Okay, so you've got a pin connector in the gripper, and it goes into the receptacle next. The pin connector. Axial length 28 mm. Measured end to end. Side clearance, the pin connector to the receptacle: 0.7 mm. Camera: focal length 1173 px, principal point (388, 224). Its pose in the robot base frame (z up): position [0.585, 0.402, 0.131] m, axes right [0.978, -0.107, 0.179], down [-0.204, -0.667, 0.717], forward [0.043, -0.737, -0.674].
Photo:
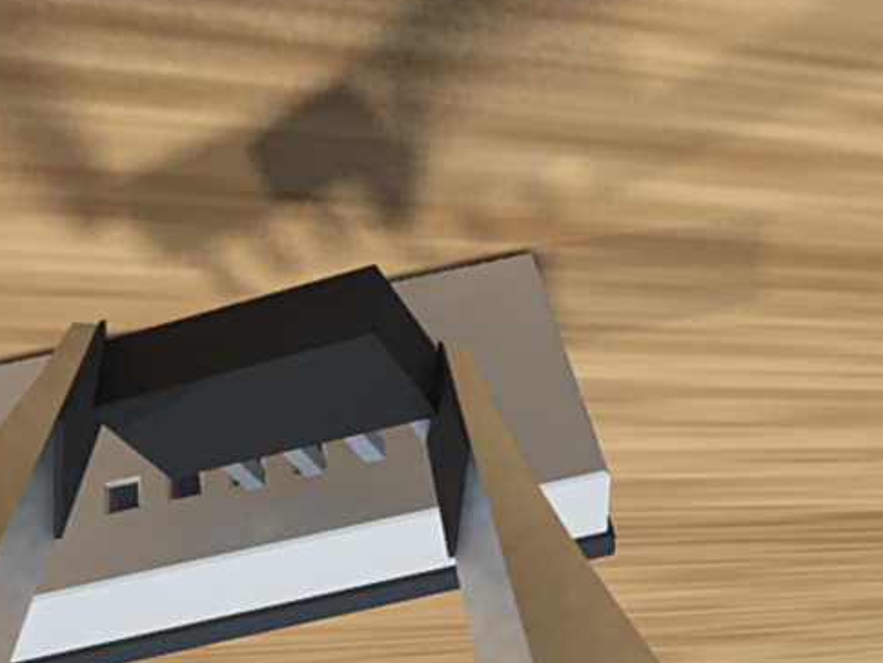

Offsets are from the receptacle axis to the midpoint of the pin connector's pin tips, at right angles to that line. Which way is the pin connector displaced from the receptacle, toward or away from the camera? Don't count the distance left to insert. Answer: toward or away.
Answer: toward
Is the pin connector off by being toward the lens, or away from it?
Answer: Toward the lens, 8.7 mm.
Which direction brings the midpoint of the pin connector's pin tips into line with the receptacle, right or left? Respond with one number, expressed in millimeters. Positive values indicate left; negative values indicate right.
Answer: +15.6
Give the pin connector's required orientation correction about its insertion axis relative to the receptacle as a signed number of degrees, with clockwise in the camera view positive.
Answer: -10°
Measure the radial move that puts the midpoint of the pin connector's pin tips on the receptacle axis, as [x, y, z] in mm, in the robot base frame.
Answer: [-16.8, 0.0, -6.0]
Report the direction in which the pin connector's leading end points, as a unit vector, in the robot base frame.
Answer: [0.30, -0.95, 0.00]
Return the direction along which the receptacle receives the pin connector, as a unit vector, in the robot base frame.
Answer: [0.00, -1.00, 0.00]
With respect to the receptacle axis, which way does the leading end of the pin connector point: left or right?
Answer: right
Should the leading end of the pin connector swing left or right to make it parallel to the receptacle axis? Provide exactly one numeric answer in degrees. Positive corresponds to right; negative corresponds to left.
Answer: -17
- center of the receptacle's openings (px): (215, 475)
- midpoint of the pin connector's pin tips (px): (345, 458)
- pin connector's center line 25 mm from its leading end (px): (244, 354)
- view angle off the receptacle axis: 33°
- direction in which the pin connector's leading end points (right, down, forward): [0.40, 0.58, 0.71]
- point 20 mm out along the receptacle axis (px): (178, 386)
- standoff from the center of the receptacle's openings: 7.0 mm
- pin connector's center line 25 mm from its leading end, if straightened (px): (313, 334)
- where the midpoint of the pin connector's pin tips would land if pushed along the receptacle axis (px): (352, 488)
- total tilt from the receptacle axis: 17°
